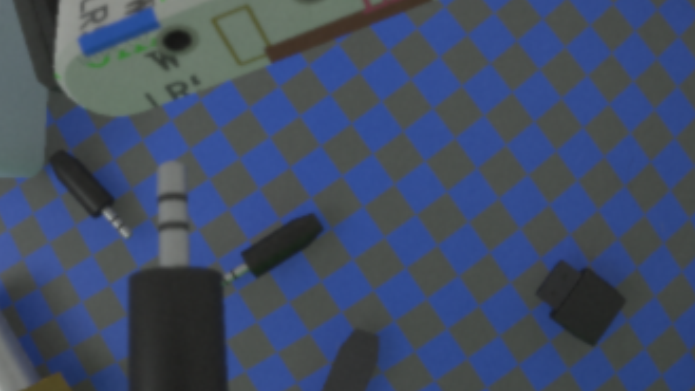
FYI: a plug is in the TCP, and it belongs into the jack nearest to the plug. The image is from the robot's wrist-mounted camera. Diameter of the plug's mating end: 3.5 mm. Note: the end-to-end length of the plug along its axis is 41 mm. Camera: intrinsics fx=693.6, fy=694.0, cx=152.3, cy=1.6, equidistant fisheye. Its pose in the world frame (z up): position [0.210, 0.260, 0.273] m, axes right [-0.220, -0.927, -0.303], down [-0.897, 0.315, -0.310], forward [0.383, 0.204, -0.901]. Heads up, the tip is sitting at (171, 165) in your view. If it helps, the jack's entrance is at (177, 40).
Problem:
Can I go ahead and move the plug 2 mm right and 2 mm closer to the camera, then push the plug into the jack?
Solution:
No. Swing the plug's tail end 2.5 deg right and 10.9 deg closer to the camera, pivoting on its tip. Then make that move, and push it straight in.

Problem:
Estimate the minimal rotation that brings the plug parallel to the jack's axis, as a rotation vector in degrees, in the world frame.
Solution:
[3, 10, 5]

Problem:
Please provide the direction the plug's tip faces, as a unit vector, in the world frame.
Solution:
[0.95, -0.11, -0.30]

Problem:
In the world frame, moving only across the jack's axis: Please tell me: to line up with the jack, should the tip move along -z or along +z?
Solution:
+z
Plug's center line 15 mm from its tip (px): (175, 287)
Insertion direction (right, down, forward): [-0.04, -0.66, 0.75]
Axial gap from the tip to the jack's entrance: 19 mm
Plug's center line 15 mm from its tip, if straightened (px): (180, 277)
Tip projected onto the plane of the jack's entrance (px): (163, 52)
